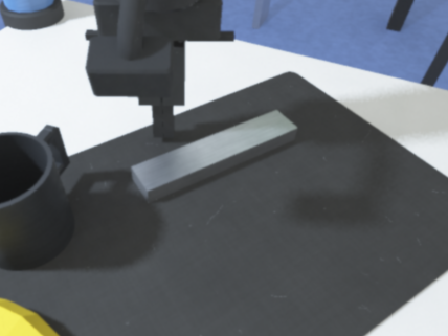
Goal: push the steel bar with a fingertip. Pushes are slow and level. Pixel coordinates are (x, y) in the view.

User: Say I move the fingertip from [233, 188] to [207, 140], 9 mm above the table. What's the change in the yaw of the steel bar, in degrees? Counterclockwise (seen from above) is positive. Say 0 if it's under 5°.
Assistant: -29
